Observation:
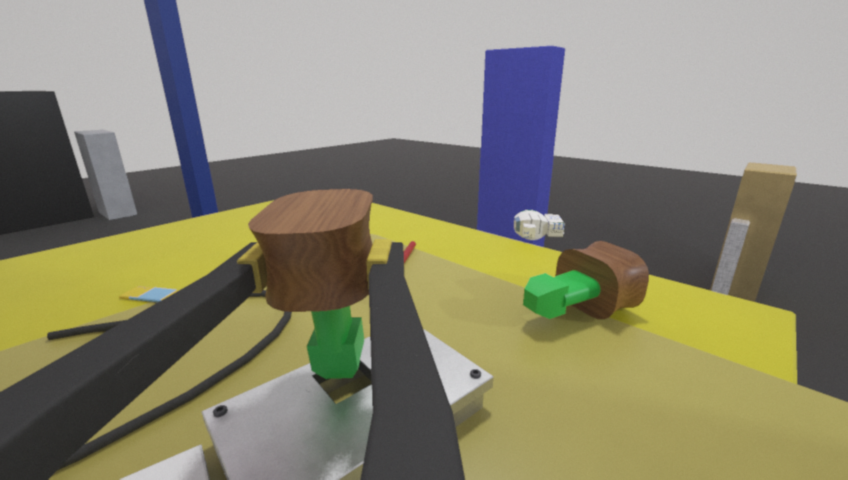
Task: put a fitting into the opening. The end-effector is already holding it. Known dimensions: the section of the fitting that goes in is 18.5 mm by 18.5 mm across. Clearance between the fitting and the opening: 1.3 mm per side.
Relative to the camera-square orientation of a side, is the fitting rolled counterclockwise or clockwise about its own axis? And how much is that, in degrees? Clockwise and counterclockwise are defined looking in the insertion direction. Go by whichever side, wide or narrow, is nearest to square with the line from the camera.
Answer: Clockwise, 17 degrees

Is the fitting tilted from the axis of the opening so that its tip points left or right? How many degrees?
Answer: Right, 3 degrees

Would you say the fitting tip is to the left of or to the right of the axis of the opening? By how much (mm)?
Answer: Left, 2 mm

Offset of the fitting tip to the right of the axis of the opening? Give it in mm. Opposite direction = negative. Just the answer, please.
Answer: -2
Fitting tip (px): (341, 369)
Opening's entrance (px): (346, 377)
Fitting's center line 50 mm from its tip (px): (324, 264)
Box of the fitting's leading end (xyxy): [325, 360, 356, 378]
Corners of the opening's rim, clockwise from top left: (312, 375), (355, 355), (380, 379), (335, 403)
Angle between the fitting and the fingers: 88 degrees
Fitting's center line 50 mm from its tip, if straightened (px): (331, 261)
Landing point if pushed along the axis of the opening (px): (342, 377)
